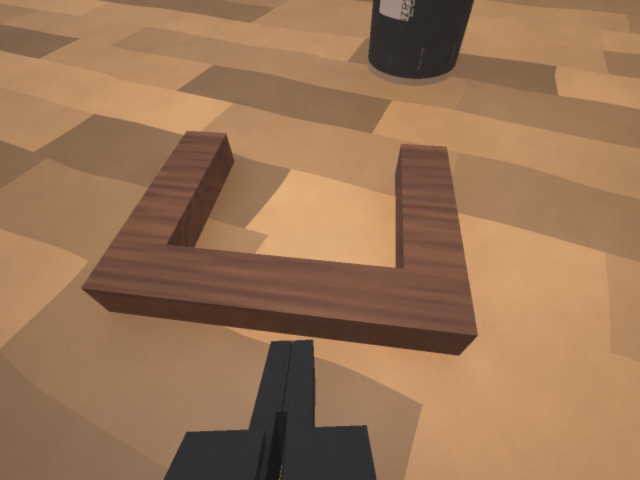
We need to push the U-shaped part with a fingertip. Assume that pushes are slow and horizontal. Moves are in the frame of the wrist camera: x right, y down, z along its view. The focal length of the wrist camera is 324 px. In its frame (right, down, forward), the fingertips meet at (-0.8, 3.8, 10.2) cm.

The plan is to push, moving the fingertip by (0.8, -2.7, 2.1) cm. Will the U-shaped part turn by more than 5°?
Yes.
